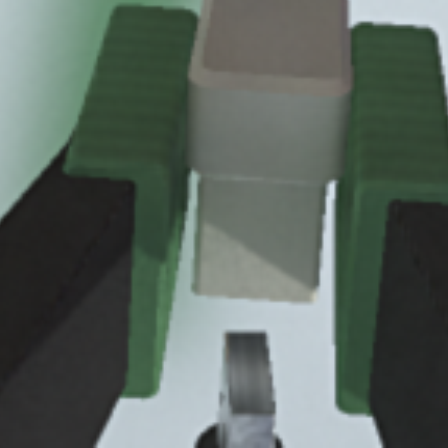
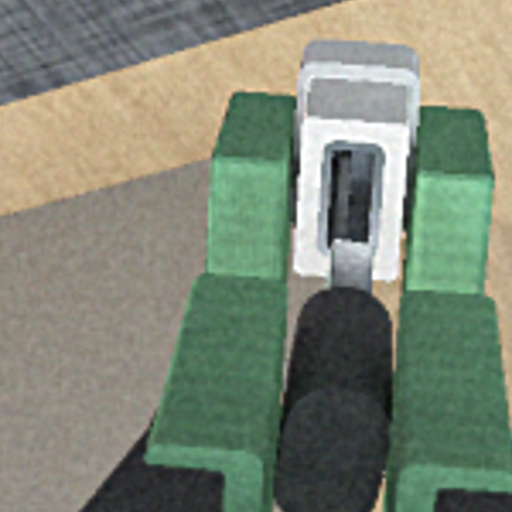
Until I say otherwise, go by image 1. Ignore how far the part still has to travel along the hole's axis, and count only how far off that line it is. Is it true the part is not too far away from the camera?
Yes

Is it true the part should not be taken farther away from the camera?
No
